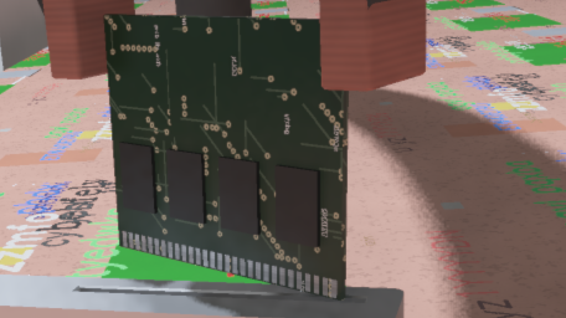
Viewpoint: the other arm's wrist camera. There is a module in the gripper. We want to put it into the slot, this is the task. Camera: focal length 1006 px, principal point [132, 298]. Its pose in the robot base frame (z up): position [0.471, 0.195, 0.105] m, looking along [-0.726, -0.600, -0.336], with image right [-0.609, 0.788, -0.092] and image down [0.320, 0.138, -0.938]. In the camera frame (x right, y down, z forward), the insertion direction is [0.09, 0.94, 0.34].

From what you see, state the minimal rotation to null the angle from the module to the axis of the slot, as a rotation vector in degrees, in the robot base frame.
[2, 0, 0]
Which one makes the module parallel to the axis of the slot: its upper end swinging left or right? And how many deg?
left, 2°
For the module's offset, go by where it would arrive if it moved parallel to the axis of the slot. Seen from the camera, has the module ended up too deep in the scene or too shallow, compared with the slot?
Too deep
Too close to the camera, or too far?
Too far.
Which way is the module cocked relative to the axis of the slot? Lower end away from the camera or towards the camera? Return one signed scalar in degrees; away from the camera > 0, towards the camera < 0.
1
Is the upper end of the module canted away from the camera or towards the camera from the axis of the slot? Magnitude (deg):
towards, 1°
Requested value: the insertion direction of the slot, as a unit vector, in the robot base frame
[0.00, 0.00, -1.00]
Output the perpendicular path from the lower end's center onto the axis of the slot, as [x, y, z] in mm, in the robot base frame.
[6.3, 1.8, 0.0]
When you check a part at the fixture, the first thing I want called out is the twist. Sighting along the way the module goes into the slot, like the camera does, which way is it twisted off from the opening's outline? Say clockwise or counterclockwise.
clockwise
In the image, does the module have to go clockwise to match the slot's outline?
No.
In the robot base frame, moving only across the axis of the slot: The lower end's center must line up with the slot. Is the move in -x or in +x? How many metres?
+x, 0.006 m
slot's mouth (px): [213, 293]
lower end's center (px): [221, 270]
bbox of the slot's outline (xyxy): [74, 285, 366, 302]
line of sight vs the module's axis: 71°
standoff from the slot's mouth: 0.003 m
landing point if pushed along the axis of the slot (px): [222, 282]
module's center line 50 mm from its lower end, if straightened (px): [205, 23]
